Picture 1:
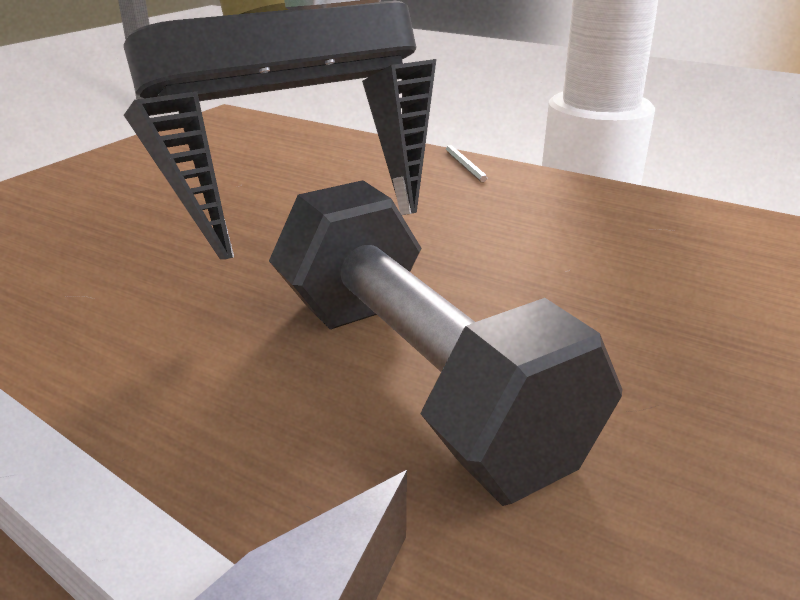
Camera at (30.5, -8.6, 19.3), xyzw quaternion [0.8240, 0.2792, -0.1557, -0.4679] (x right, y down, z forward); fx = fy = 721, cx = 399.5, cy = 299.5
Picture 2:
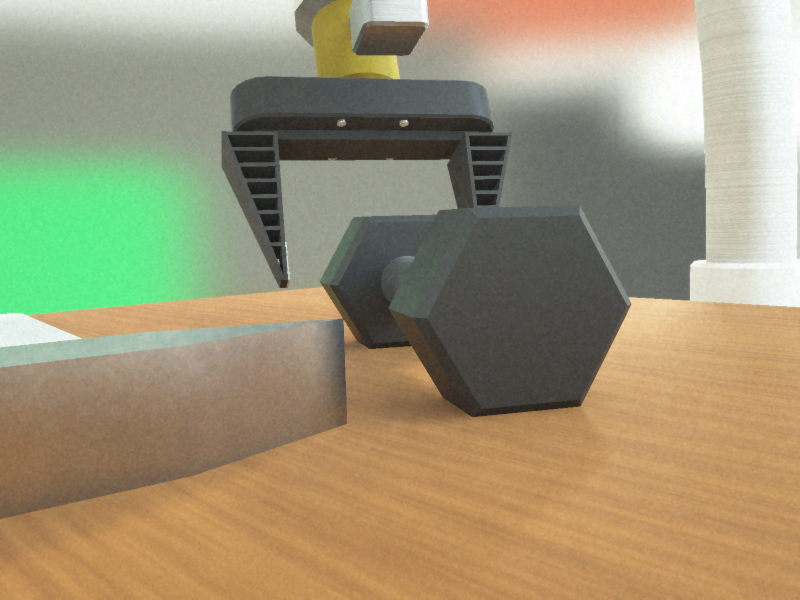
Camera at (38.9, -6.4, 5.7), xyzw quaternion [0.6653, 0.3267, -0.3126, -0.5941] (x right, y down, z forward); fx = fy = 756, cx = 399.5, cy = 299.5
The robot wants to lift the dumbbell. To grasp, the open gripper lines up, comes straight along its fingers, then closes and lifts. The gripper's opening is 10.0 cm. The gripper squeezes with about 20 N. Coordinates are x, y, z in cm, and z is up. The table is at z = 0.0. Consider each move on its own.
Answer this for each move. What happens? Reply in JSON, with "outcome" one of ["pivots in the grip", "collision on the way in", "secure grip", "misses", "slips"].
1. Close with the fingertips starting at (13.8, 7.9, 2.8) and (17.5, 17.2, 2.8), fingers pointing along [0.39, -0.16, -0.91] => {"outcome": "secure grip"}
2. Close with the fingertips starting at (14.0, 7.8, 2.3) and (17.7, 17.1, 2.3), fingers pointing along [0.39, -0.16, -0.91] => {"outcome": "secure grip"}
